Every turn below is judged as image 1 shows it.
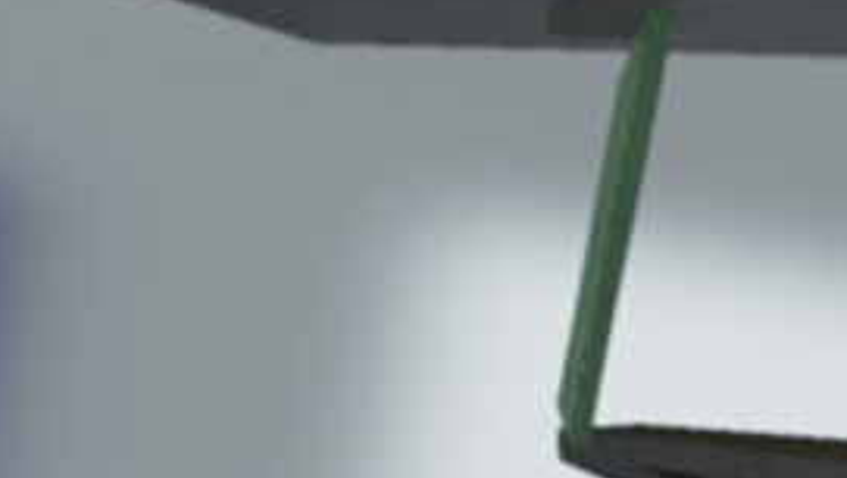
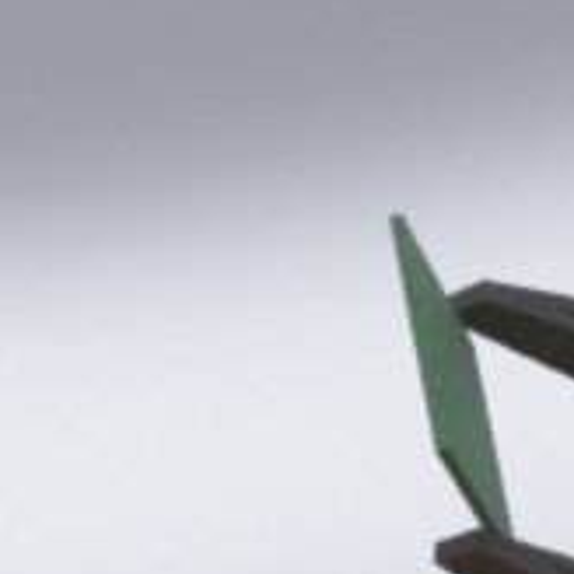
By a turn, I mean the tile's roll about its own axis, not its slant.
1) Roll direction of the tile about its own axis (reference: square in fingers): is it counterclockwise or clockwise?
clockwise

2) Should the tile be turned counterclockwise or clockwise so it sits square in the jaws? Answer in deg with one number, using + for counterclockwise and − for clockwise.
12
